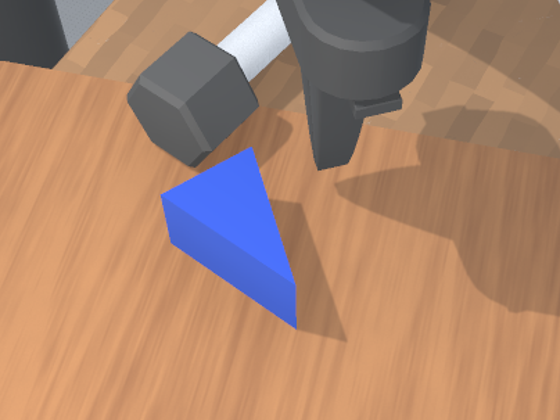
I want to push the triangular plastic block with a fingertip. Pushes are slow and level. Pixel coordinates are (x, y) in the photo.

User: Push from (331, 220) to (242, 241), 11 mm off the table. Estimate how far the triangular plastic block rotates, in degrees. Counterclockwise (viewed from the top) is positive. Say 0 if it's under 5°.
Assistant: 0
